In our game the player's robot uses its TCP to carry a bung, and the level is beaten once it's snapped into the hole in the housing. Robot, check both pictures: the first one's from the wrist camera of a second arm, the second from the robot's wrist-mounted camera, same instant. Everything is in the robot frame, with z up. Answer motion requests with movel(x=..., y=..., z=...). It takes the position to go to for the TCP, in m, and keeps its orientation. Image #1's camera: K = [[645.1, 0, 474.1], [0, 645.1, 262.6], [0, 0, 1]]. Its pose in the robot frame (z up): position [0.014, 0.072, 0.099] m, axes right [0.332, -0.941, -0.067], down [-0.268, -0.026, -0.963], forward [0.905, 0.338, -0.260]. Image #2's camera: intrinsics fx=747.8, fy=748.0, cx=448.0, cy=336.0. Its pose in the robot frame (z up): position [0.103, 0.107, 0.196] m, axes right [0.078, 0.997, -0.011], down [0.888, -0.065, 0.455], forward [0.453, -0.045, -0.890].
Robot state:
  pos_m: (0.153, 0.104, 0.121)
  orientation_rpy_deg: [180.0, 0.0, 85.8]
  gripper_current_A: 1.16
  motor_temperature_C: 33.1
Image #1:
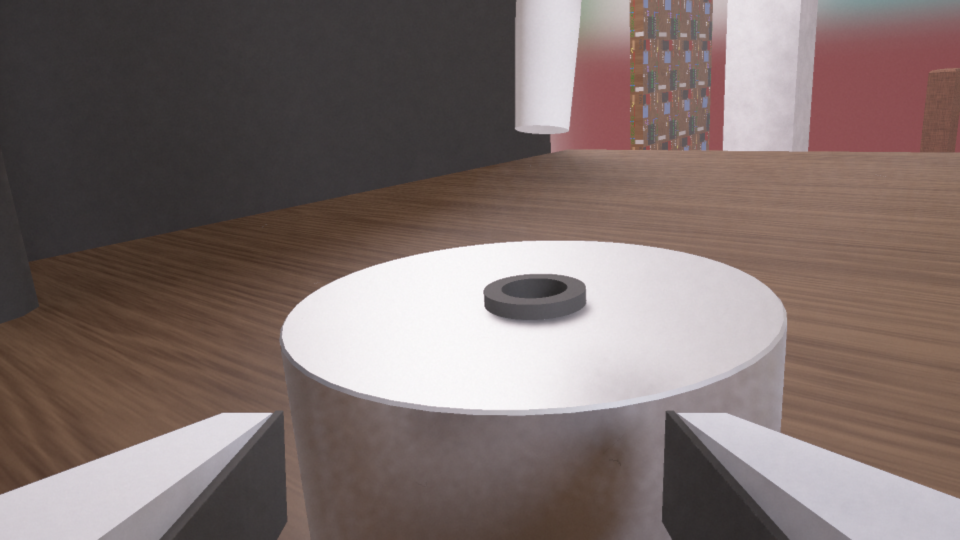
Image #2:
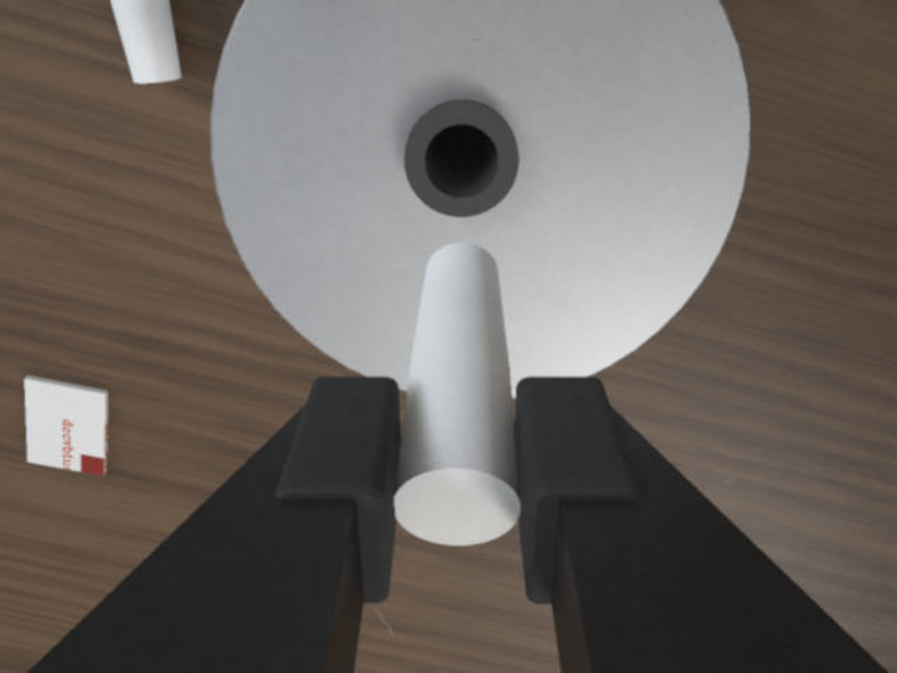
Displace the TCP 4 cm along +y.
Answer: movel(x=0.153, y=0.144, z=0.121)
